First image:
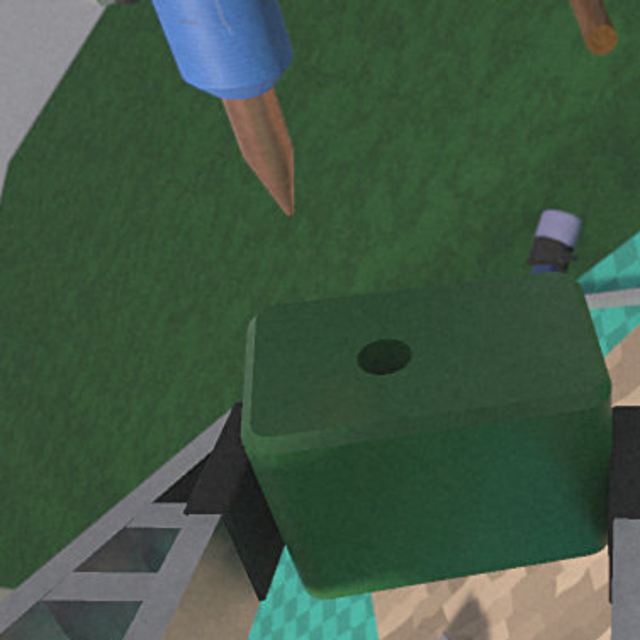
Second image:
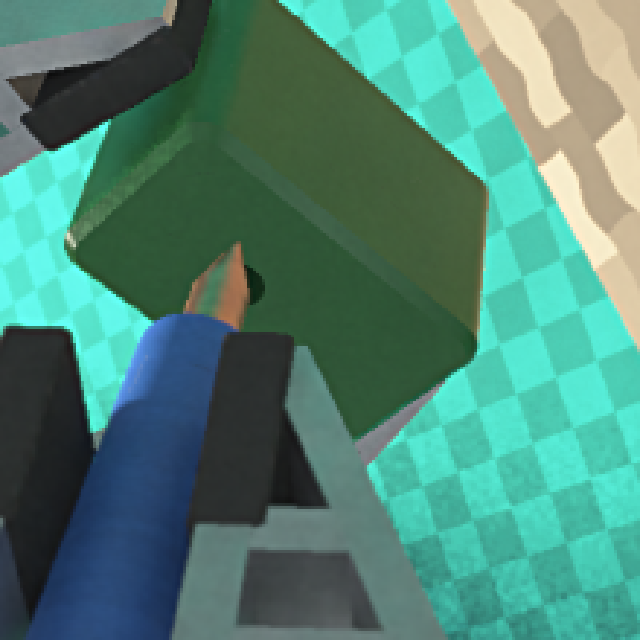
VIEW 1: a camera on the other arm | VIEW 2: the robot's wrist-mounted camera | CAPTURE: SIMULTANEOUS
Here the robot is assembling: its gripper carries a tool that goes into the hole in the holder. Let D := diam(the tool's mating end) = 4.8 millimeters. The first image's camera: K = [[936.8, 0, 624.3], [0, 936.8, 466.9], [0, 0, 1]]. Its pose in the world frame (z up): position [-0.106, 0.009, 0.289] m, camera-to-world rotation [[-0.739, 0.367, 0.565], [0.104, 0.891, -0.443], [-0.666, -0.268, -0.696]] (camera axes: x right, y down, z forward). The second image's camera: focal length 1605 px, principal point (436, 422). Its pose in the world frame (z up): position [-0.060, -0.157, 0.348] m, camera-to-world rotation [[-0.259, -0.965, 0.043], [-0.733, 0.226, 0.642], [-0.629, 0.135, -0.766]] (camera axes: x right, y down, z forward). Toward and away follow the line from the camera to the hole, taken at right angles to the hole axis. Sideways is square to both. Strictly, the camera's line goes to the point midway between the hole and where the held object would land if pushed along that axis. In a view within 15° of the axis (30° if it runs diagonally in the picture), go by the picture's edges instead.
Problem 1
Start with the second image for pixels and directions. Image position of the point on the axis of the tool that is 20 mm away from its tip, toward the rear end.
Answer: (187, 398)
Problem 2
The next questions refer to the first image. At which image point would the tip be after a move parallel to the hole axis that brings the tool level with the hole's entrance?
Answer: (314, 297)
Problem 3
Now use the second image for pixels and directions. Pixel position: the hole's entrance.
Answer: (235, 284)
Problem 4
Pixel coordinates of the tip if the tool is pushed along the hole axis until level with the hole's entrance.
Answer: (256, 172)
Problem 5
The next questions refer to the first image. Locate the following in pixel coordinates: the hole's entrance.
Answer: (384, 356)
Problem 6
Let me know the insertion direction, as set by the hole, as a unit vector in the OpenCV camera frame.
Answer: [-0.02, 0.66, 0.75]
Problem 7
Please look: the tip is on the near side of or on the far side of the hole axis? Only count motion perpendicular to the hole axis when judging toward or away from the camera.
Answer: Far side
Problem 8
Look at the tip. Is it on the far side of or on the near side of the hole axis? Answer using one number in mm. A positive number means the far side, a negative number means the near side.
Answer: 12.3
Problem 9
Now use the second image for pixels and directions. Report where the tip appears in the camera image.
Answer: (237, 245)
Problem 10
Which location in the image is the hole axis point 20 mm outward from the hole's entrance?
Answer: (198, 429)
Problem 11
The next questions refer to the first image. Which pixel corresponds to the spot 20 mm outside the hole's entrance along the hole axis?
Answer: (345, 187)
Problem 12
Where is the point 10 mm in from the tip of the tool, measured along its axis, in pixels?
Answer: (258, 123)
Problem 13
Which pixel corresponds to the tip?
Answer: (290, 213)
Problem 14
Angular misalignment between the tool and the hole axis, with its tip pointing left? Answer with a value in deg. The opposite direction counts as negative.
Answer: -3
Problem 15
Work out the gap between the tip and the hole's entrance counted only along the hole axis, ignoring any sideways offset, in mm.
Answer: 10.8
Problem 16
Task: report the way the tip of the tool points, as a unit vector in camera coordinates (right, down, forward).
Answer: [0.03, 0.66, 0.75]
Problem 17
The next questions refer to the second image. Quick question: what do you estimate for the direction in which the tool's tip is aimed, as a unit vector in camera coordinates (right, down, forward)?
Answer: [0.10, -0.66, 0.74]
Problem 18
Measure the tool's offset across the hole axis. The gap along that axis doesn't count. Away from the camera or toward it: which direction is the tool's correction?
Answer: Away from the camera.
